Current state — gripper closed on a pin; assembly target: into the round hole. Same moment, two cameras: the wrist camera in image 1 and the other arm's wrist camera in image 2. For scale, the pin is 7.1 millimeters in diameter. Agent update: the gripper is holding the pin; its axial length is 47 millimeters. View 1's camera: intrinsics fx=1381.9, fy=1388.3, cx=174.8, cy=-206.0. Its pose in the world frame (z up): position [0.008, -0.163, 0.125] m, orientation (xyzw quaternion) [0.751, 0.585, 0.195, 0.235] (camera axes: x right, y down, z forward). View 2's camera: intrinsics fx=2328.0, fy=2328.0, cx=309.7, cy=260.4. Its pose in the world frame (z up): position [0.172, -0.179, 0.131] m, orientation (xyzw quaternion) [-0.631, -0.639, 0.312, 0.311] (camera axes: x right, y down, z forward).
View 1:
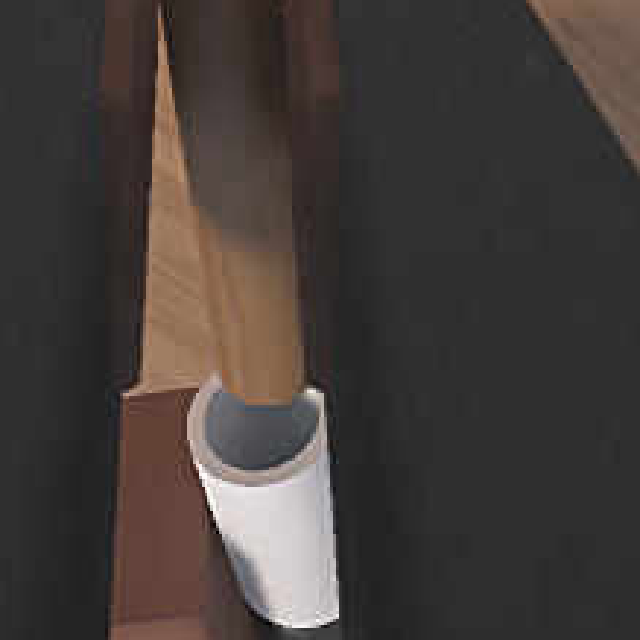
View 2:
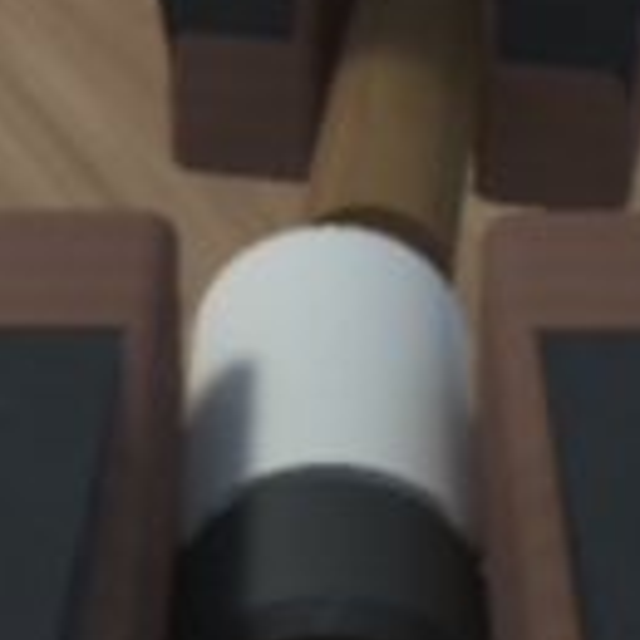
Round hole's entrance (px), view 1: (261, 416)
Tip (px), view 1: (268, 361)
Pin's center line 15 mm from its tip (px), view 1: (246, 200)
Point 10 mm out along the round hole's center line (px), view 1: (229, 318)
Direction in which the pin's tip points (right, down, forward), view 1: [0.12, 0.88, 0.47]
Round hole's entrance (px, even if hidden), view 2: (329, 345)
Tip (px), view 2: (369, 278)
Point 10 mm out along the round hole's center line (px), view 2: (330, 225)
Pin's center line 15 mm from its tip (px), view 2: (401, 120)
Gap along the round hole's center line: 0.54 cm
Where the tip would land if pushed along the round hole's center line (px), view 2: (370, 345)
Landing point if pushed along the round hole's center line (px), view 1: (284, 413)

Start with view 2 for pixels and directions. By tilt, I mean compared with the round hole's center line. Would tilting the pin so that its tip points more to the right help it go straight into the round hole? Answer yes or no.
yes

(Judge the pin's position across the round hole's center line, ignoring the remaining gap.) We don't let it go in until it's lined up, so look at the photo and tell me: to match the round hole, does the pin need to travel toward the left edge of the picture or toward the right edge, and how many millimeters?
Toward the left edge, 1.7 mm

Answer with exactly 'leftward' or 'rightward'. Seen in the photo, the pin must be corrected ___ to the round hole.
leftward
